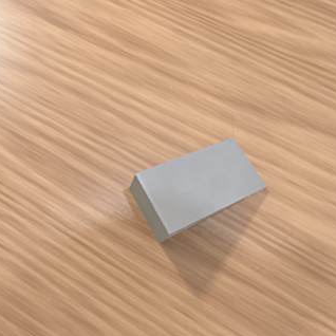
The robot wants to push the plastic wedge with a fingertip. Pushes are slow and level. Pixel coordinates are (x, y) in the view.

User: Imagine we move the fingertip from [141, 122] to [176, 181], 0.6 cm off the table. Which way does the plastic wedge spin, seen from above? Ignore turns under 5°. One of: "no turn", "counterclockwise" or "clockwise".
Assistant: no turn
